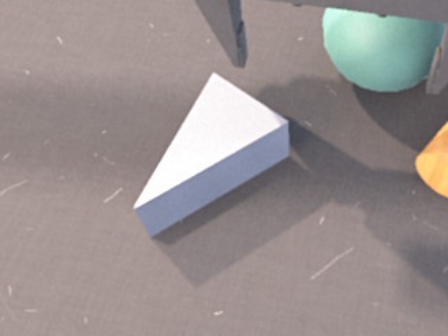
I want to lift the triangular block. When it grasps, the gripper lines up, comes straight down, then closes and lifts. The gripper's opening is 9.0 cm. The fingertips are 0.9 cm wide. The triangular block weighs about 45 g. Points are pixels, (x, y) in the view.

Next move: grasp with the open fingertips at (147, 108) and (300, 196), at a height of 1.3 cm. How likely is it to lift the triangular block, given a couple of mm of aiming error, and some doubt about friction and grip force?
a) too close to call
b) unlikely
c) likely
c
